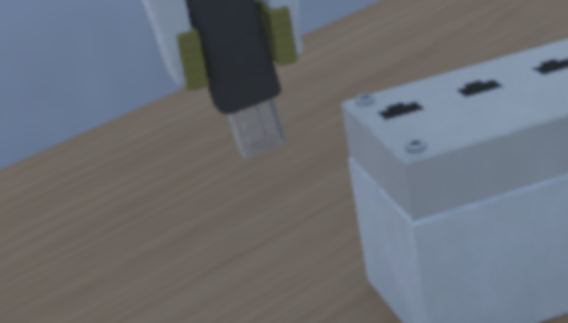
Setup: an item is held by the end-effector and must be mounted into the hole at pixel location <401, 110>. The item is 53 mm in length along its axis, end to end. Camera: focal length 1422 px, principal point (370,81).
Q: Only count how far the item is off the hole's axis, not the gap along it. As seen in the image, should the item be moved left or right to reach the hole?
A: Right
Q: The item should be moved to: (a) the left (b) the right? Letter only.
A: b
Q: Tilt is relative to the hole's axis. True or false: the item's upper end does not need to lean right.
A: false
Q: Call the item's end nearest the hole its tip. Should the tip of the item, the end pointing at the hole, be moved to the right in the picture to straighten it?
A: No
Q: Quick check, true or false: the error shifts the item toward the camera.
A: True
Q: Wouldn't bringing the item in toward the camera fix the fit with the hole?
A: No
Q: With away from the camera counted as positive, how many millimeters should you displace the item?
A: 11.0 mm
